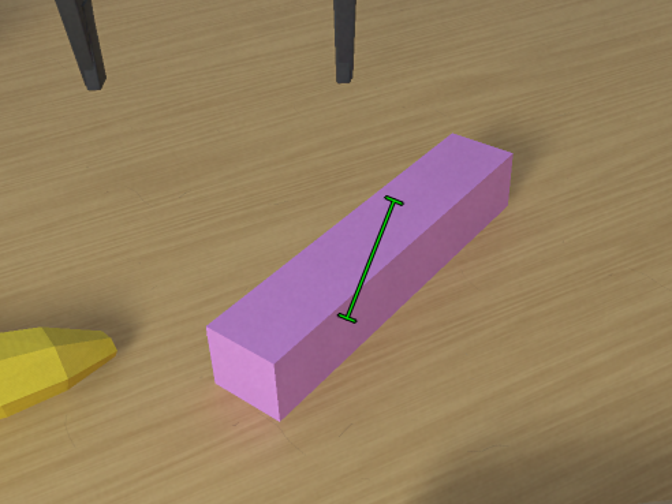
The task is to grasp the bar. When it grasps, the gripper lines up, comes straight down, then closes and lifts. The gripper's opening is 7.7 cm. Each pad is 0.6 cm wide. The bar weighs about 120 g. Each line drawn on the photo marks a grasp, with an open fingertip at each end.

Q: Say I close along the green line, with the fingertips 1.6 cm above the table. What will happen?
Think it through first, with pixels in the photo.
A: Open fingertips: (347, 318) and (394, 200)
Way in: a finger hits the bar at (403, 179).
Answer: A finger hits the bar on the way in.
